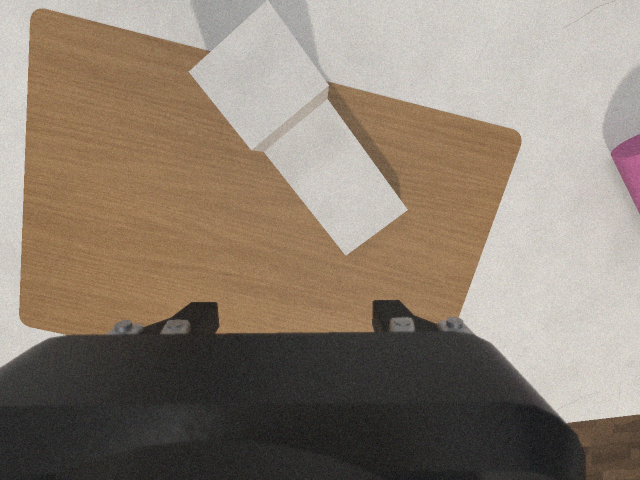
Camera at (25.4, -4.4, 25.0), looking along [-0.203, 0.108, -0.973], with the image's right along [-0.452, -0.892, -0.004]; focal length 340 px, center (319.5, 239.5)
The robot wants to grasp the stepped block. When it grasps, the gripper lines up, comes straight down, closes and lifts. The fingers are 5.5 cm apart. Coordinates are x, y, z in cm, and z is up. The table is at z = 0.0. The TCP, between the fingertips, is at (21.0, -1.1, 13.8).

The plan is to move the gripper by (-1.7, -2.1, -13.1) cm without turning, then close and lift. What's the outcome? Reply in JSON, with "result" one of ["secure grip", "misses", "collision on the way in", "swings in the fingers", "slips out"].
{"result": "slips out"}

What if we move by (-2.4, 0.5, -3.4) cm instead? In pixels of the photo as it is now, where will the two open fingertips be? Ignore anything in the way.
(257, 329) and (374, 328)

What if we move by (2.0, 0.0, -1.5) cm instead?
(203, 255) and (344, 253)

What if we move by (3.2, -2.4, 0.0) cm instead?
(230, 206) and (396, 203)

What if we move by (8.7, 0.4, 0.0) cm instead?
(62, 88) and (241, 85)

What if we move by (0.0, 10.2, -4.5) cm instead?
(74, 358) and (179, 357)

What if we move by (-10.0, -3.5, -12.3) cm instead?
(373, 332) and (446, 332)

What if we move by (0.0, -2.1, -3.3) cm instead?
(279, 262) and (403, 261)

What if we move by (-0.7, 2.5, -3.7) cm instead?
(203, 313) and (319, 312)
